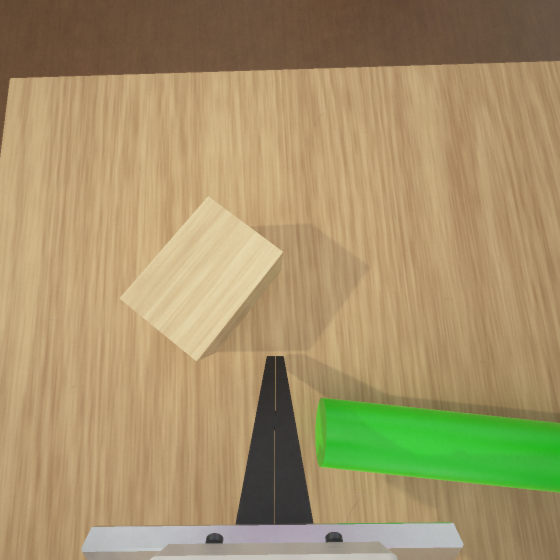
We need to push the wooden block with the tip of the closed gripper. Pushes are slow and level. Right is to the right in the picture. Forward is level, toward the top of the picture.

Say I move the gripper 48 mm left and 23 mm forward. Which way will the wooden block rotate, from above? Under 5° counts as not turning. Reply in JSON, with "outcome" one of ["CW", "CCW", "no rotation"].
{"outcome": "CW"}
